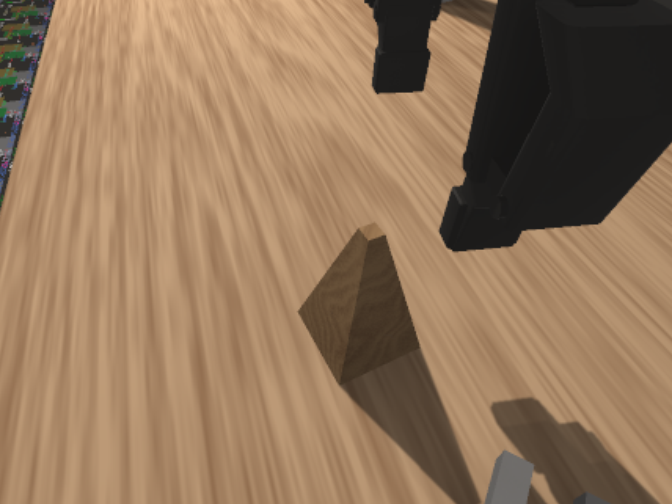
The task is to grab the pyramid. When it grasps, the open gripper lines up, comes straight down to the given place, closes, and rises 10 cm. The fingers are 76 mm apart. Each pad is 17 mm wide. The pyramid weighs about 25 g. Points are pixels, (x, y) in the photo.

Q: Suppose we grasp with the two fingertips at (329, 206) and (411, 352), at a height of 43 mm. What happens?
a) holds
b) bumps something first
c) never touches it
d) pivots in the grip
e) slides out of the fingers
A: a
